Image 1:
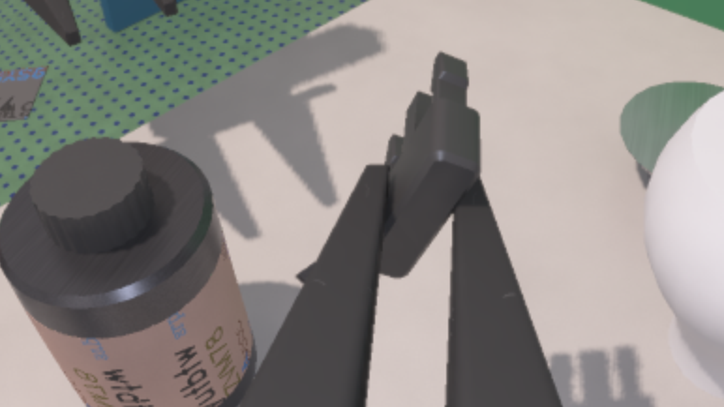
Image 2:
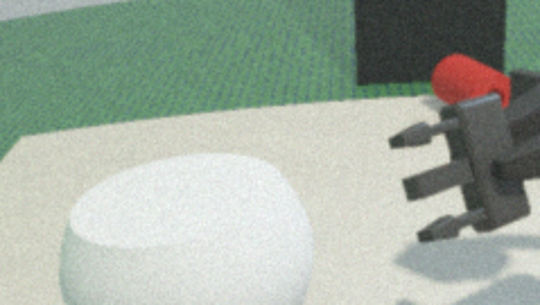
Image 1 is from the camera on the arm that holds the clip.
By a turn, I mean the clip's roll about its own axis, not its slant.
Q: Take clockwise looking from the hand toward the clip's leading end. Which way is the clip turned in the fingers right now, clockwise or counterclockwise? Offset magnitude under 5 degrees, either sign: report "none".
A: Clockwise

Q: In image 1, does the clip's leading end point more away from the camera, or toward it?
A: Away

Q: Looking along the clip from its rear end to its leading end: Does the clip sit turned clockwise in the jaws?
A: Yes

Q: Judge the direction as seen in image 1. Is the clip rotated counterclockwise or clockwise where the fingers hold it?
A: Clockwise
